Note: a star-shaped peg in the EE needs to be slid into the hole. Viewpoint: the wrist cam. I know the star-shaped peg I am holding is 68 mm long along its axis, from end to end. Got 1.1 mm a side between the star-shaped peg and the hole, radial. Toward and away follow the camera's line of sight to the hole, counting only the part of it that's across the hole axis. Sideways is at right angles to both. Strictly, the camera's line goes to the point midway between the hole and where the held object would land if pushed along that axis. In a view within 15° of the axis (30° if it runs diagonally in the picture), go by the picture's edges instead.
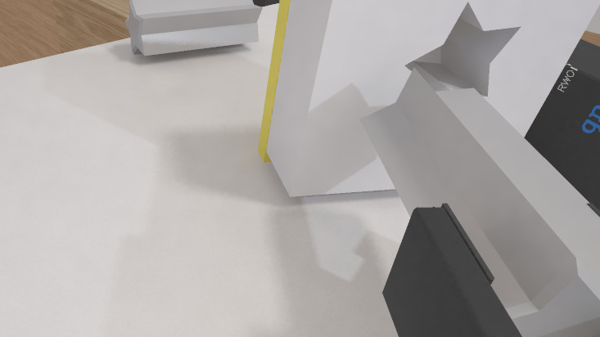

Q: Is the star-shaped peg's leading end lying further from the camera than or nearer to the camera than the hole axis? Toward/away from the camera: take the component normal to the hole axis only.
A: nearer
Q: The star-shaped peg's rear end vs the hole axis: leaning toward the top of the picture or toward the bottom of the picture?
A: down
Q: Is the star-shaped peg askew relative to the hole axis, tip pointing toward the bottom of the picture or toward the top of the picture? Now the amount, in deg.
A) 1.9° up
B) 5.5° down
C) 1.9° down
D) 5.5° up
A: D
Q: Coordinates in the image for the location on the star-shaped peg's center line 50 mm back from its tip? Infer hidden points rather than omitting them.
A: (507, 248)
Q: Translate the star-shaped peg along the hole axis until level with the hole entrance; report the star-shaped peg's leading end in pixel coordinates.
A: (395, 99)
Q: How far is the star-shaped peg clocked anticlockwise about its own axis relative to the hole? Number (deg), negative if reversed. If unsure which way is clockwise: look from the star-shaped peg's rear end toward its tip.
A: +3.1
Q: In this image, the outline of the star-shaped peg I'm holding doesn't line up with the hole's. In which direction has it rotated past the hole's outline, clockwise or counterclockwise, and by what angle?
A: Counterclockwise, 3.1°.
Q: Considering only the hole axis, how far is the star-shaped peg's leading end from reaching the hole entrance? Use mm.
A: 10.3 mm
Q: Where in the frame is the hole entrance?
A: (460, 64)
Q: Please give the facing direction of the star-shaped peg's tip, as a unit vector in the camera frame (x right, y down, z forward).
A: [0.00, -0.65, 0.76]
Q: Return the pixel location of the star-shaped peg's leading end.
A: (414, 117)
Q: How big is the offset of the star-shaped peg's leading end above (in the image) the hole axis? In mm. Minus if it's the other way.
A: -16.6
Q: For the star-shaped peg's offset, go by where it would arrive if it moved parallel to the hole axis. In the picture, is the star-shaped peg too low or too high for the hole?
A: It's too low in the picture.
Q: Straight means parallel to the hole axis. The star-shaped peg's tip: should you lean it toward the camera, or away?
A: toward
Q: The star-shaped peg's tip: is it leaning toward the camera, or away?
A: away
